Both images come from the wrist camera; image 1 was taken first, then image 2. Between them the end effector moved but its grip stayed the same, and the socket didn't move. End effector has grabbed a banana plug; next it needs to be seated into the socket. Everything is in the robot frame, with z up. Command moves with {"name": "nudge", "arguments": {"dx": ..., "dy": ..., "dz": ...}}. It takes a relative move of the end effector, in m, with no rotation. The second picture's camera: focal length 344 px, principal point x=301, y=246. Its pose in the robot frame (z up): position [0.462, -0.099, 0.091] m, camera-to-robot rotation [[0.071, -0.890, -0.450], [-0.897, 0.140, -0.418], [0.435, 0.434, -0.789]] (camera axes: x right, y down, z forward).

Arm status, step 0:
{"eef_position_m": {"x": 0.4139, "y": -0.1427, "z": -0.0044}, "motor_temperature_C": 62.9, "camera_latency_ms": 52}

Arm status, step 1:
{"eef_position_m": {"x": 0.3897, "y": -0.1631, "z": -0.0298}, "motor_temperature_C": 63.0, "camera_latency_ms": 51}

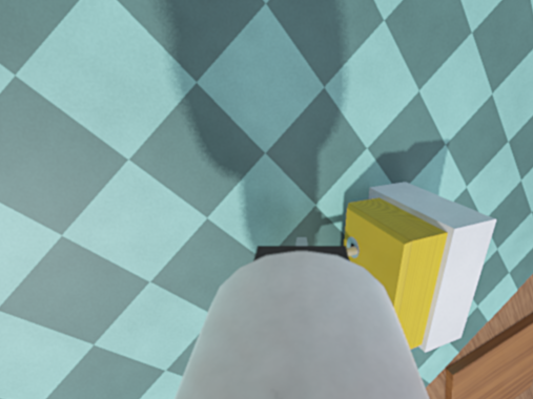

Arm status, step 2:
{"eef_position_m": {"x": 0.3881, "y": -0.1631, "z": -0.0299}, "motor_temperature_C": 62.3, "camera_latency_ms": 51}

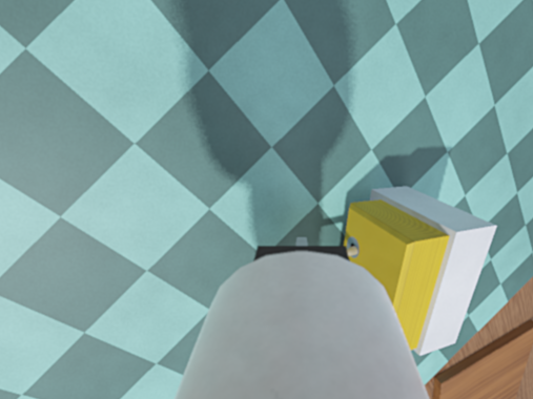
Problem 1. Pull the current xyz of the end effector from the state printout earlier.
{"x": 0.3881, "y": -0.1631, "z": -0.0299}
